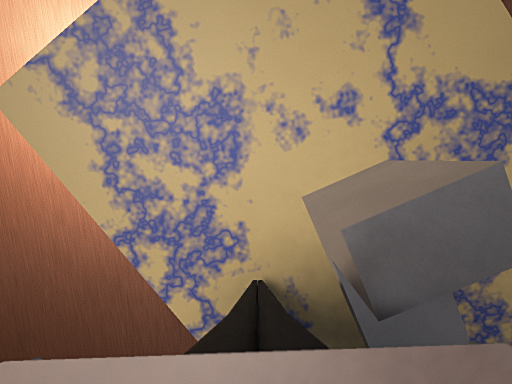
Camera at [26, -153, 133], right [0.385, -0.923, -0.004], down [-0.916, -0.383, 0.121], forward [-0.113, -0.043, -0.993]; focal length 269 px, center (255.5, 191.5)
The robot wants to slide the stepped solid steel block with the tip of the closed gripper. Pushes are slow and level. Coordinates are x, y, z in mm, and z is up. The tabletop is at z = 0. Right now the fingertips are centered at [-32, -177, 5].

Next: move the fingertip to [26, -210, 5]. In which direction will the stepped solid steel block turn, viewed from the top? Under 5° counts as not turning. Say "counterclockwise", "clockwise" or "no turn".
clockwise
